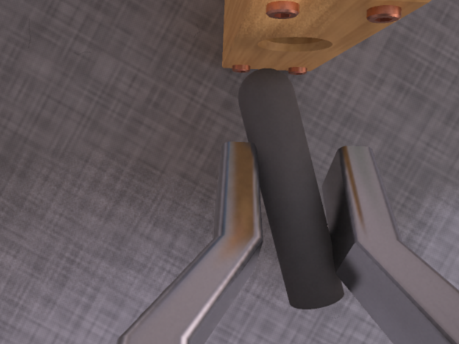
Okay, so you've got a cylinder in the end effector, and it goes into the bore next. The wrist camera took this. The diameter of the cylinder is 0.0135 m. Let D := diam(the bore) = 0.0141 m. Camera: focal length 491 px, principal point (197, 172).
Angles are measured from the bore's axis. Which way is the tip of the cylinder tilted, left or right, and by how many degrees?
Left, 17 degrees
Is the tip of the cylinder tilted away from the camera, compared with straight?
No
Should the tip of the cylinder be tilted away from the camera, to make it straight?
Yes
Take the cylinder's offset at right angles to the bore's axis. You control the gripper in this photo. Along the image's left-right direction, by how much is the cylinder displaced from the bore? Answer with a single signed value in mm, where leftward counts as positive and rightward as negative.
+8 mm
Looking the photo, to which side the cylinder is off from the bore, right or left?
Left
